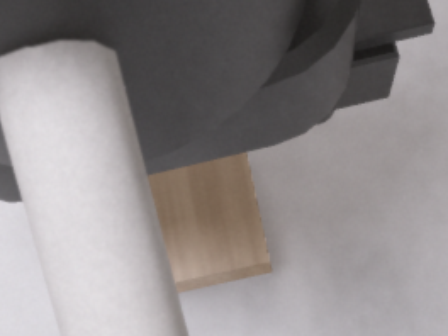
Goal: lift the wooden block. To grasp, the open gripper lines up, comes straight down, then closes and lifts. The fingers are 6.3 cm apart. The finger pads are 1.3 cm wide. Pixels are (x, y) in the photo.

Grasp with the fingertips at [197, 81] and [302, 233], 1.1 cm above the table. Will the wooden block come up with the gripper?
No
